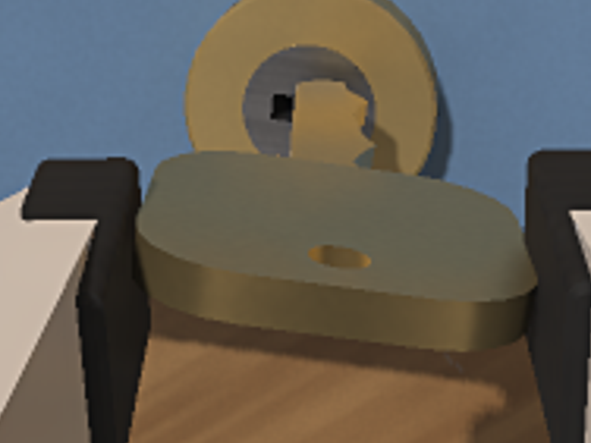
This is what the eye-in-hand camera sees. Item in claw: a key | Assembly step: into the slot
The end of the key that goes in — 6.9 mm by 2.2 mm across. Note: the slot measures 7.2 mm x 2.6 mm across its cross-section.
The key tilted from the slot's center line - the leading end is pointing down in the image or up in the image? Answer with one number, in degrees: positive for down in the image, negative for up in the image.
-0.9

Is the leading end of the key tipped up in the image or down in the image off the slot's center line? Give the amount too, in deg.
up, 0.9 degrees

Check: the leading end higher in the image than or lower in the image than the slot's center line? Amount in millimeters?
higher, 2.5 mm

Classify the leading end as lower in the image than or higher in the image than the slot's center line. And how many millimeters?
higher, 2.5 mm

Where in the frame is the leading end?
x=332, y=92

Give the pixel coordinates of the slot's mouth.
x=309, y=111

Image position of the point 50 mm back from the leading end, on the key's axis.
x=335, y=280

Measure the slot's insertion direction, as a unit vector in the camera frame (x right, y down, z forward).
[0.08, -0.29, 0.95]

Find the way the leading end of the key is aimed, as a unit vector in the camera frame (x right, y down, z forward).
[-0.03, -0.30, 0.95]

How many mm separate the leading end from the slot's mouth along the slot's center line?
Unclear from nearly end-on: about 0 to 13 mm. A look from the side would settle it.

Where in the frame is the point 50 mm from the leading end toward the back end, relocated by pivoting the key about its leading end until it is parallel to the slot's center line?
x=250, y=267

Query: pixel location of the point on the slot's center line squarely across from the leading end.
x=305, y=117

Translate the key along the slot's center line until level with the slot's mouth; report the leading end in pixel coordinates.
x=335, y=86
